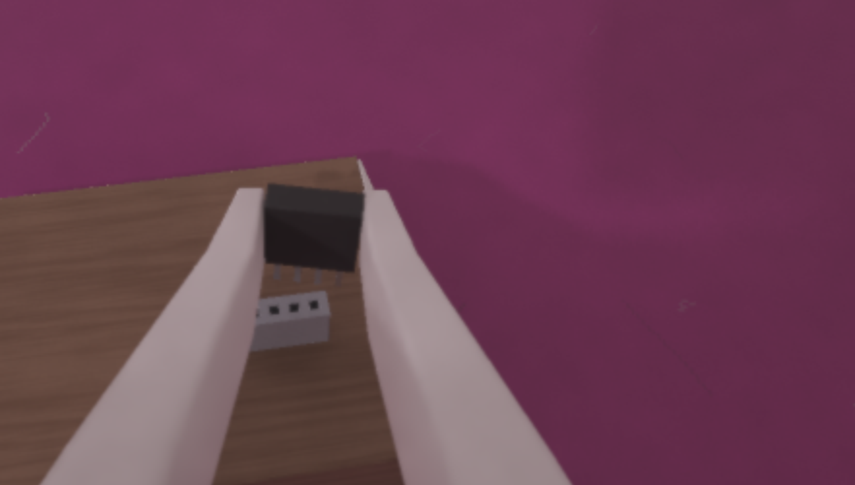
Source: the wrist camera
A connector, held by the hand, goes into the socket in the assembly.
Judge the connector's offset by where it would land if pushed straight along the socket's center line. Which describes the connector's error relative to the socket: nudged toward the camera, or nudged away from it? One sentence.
It's nudged away from the camera.
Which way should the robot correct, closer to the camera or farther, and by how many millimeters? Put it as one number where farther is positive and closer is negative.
-2.5 mm
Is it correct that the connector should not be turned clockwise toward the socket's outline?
Yes
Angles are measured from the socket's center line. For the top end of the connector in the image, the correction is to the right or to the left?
left
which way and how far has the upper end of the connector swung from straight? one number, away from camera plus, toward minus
-4°
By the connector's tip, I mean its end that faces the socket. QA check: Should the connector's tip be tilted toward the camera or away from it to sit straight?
The tip should be tilted 4° toward the camera.
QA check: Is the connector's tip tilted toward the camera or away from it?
The tip is tilted 4° away from the camera.
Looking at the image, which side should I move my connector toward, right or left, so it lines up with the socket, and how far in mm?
Left, 4.0 mm
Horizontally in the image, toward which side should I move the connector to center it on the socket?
The left.
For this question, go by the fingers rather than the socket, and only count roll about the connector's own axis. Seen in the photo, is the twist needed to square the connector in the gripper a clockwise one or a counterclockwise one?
It's a counterclockwise twist.
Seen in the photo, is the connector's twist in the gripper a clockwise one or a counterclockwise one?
It's a clockwise twist.
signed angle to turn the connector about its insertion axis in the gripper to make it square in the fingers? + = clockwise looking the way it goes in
-5°
